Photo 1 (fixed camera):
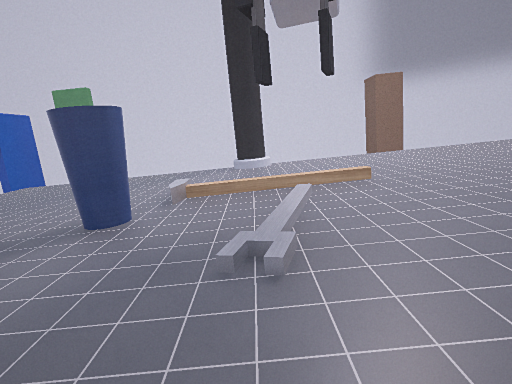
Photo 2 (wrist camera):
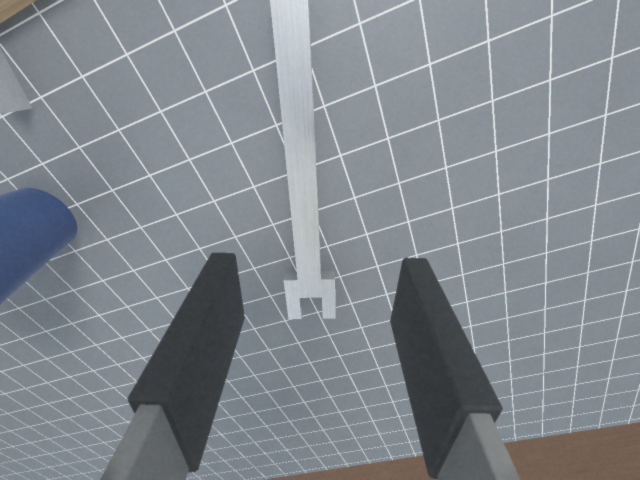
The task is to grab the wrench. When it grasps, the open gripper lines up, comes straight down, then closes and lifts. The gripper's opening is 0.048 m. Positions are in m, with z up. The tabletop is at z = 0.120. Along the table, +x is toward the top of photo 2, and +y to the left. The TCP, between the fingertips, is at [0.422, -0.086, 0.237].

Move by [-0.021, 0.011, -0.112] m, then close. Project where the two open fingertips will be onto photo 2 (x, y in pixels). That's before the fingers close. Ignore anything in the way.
[269, 202] and [341, 204]

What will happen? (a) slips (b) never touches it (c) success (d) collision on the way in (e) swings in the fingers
c

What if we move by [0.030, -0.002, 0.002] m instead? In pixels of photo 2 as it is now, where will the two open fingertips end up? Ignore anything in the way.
[229, 201] and [419, 206]

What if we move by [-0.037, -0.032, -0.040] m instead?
[336, 292] and [434, 294]
